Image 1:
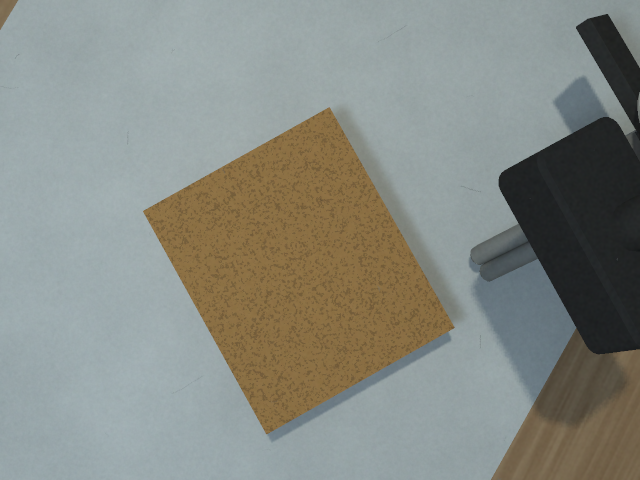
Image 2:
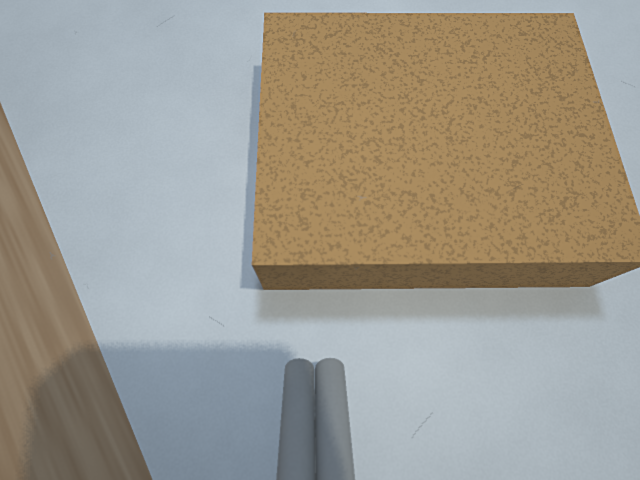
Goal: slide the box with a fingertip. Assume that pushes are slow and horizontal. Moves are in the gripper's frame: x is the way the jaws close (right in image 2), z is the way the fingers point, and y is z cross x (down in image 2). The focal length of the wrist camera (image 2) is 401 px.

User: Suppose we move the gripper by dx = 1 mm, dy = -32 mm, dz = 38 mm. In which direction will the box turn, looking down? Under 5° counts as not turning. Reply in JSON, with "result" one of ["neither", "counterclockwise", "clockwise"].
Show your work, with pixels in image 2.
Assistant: The push goes from (314, 372) to (315, 209).
In image 2, it goes mostly up.
The center of mass is at (423, 147). Projected to the push's height, it's at (421, 153).
The push's line passes left of the center of mass.
Pushing up, left of the center of mass, turns it clockwise.
Answer: {"result": "clockwise"}
